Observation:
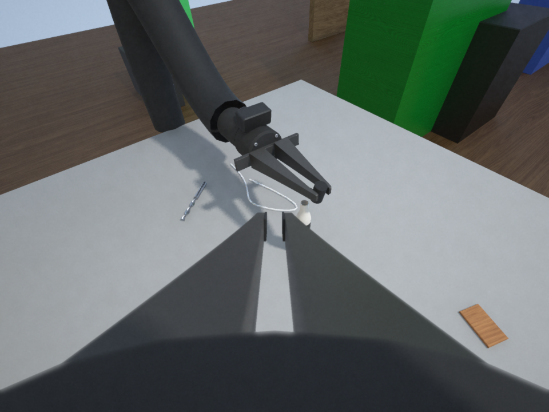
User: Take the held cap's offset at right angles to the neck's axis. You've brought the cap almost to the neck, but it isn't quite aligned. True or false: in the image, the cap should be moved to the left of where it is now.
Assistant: True
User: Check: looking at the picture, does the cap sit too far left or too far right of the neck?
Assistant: Too far right
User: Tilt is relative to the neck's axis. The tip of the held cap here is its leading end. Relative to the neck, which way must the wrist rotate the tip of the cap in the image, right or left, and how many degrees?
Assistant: Right, 9 degrees
